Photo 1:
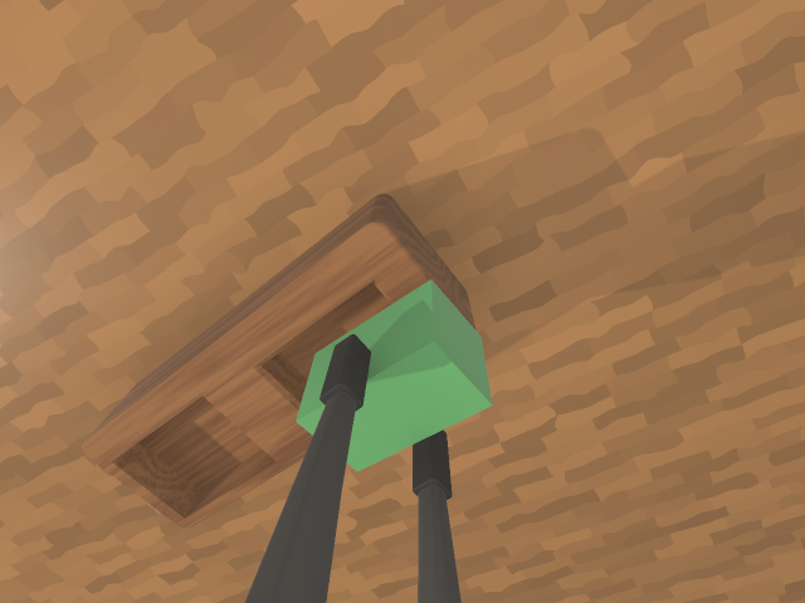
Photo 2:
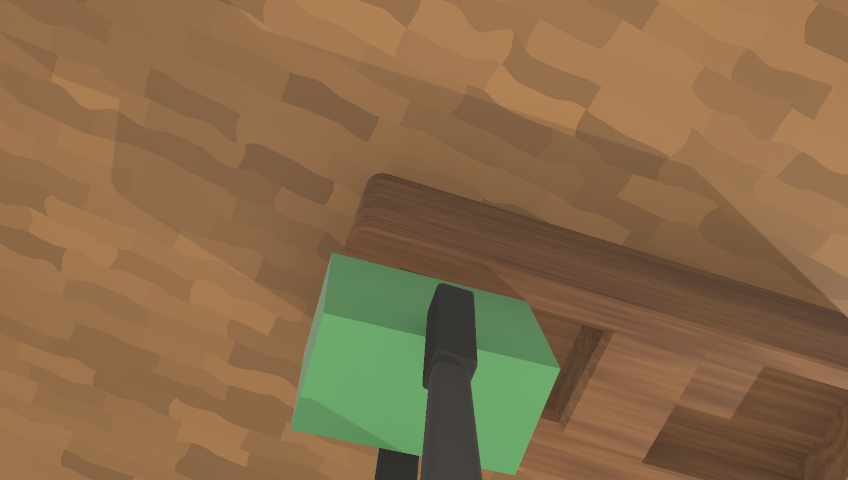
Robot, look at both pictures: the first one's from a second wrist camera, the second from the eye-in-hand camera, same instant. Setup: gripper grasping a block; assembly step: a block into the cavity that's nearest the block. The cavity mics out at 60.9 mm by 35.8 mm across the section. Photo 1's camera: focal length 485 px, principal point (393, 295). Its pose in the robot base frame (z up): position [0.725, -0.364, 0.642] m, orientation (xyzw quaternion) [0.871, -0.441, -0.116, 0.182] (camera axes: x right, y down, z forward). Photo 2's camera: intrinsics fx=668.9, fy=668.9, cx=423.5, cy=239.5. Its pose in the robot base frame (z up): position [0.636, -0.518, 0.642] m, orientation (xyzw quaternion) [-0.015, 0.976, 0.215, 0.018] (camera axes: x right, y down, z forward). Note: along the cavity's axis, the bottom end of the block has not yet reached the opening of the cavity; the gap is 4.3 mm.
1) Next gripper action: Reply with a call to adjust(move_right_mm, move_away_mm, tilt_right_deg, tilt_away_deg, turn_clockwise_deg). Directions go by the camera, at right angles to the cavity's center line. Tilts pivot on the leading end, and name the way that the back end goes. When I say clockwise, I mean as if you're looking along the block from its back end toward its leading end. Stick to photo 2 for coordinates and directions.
adjust(20.4, 12.2, -7, 4, 0)

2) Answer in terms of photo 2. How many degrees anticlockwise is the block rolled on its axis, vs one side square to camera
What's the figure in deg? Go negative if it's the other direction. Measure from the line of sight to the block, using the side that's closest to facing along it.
-23

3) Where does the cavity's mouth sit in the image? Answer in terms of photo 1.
(343, 360)

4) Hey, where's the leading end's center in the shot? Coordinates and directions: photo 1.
(396, 345)

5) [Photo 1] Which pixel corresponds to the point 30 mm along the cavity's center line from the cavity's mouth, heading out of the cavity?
(332, 406)

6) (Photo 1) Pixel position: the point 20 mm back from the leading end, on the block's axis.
(393, 380)

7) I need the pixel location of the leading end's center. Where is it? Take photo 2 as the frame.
(415, 326)

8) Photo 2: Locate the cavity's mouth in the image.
(485, 355)

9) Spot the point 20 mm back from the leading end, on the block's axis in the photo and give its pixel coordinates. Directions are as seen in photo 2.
(420, 363)

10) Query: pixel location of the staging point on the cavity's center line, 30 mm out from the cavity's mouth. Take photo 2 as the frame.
(490, 422)

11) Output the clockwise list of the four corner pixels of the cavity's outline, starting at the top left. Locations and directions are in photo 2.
(404, 275), (605, 334), (559, 426), (371, 374)

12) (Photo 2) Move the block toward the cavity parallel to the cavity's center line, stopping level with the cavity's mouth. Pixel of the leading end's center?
(416, 318)

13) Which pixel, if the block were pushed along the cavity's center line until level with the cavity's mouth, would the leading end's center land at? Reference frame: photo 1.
(396, 339)
